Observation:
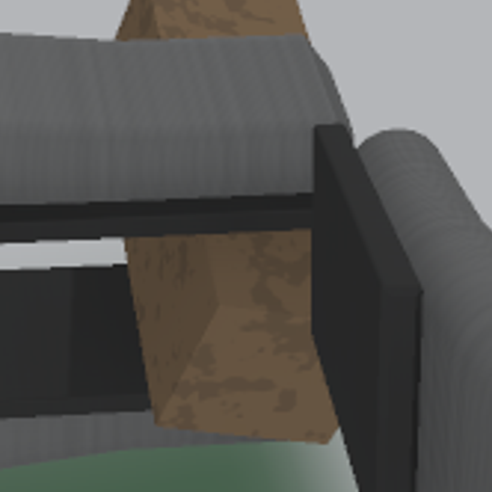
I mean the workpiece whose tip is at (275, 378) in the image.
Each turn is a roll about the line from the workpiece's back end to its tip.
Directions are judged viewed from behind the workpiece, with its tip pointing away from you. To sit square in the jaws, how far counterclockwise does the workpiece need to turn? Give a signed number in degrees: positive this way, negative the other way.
-14

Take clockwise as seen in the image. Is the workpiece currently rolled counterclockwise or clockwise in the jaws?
clockwise
